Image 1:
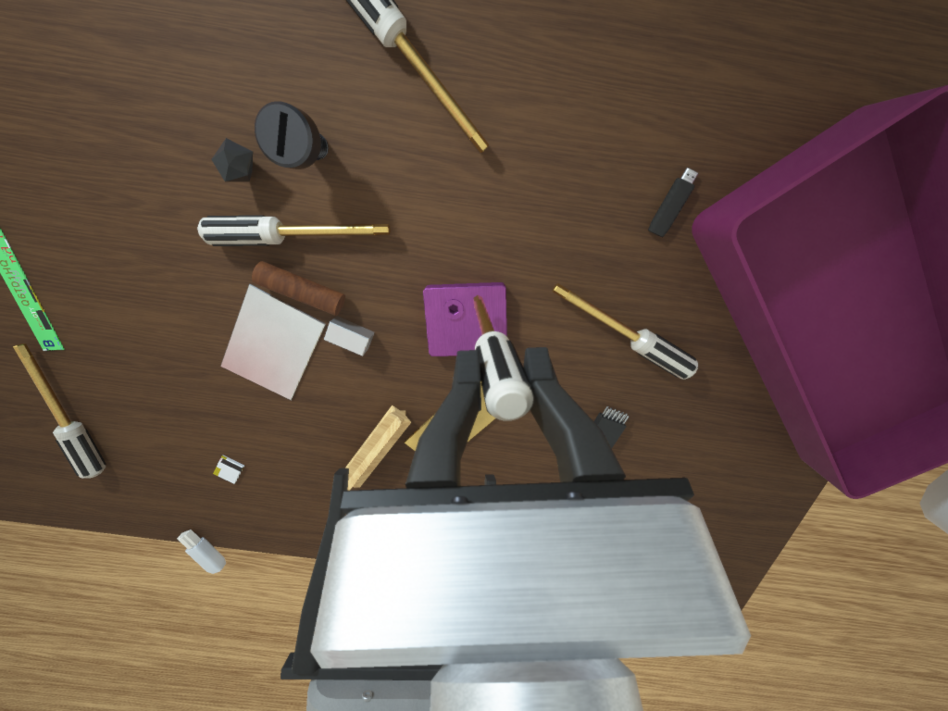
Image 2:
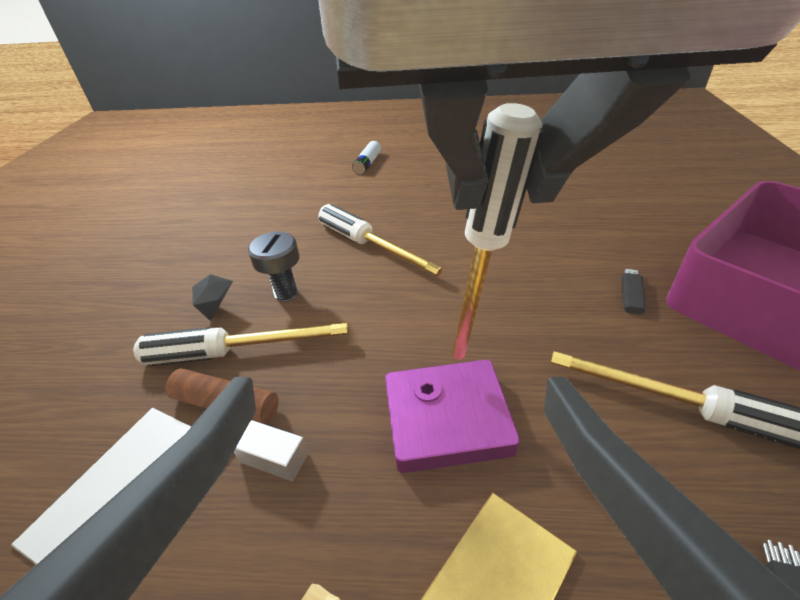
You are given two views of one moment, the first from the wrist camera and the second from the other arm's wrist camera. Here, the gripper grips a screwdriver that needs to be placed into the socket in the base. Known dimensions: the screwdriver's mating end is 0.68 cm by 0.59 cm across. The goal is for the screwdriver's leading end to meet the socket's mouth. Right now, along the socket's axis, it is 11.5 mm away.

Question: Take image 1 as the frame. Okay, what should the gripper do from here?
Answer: Tilt the screwdriver's tail end 6 degrees left and 4 degrees toward the top of the picture, pivoting on its tip. Move the screwdriver 17.2 mm left and 10.1 mm toward the bottom of the picture. Then push it straight in.
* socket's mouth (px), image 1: (453, 309)
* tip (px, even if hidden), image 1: (477, 299)
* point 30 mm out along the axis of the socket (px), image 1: (449, 322)
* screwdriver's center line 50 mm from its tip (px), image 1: (486, 328)
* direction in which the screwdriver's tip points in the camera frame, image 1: [-0.09, -0.44, 0.89]
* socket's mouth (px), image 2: (427, 388)
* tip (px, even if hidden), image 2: (458, 355)
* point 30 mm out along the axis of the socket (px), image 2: (426, 348)
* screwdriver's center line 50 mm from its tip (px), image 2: (475, 283)
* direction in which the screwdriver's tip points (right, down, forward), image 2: [-0.06, 0.71, 0.70]
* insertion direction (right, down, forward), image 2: [0.06, 0.75, 0.66]
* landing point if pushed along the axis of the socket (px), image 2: (457, 369)
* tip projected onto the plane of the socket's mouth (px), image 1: (478, 295)
